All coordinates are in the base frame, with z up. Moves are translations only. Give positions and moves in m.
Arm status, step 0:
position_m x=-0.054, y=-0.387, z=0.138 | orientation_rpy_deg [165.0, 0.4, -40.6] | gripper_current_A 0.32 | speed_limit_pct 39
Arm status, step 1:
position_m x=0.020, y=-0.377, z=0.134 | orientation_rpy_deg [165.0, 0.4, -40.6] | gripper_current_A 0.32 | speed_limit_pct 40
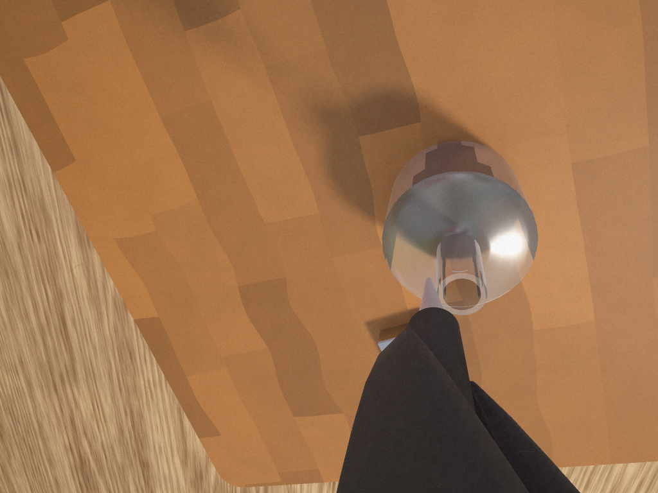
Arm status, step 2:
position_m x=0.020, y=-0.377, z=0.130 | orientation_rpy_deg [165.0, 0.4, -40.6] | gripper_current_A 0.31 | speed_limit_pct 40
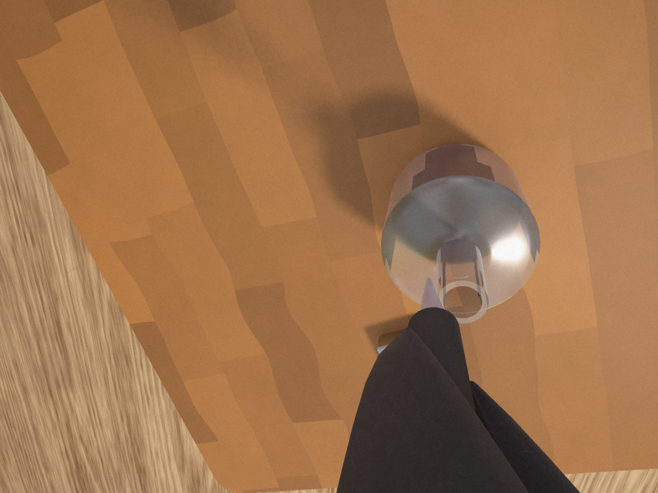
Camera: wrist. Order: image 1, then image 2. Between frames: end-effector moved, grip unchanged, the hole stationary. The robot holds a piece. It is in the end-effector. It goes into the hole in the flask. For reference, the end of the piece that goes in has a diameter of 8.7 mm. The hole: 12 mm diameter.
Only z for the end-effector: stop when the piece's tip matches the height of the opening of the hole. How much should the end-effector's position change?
x=0.000, y=0.000, z=-0.003
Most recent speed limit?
40%
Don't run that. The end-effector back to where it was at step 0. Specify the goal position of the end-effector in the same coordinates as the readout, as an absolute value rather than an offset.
x=-0.054, y=-0.387, z=0.138
